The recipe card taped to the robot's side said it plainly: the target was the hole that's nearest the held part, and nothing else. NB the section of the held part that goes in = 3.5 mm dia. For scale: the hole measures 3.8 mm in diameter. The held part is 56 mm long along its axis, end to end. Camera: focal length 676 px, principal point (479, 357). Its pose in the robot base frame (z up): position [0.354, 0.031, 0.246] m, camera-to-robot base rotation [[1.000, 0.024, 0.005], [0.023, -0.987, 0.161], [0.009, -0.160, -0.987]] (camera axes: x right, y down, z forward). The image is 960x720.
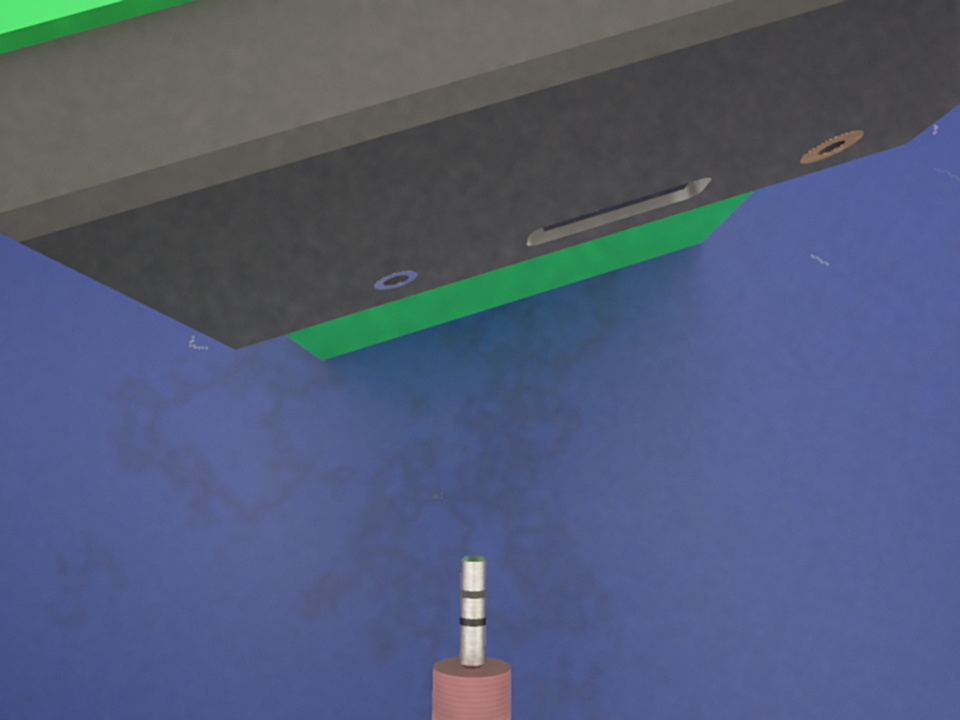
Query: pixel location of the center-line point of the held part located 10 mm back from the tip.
(472, 634)

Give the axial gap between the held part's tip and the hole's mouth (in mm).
40.2 mm

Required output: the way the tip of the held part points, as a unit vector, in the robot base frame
[-0.01, 1.00, -0.02]

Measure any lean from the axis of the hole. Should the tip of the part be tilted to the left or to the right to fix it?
The tip should be tilted to the left.

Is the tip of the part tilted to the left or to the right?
The tip is tilted to the right.

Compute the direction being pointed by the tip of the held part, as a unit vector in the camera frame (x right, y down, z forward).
[0.01, -0.98, 0.18]

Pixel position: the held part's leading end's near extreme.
(474, 557)

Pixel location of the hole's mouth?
(396, 280)

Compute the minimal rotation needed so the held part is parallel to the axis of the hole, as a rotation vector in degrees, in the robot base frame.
[1, 0, 19]

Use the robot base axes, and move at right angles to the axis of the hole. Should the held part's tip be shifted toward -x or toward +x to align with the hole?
+x

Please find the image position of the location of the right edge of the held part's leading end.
(482, 556)

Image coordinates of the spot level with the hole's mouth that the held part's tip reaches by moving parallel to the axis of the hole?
(389, 282)

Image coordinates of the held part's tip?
(473, 556)
